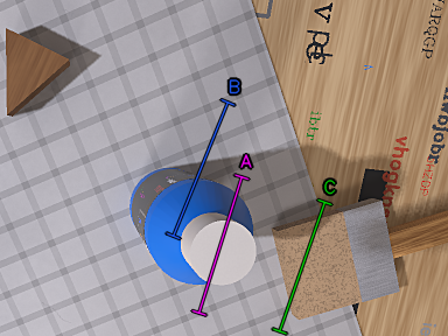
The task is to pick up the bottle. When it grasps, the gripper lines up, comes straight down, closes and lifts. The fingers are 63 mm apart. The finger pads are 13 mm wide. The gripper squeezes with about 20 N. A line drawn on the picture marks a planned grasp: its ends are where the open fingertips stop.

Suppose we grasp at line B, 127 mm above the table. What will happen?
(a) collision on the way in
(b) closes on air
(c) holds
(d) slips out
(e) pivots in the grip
a
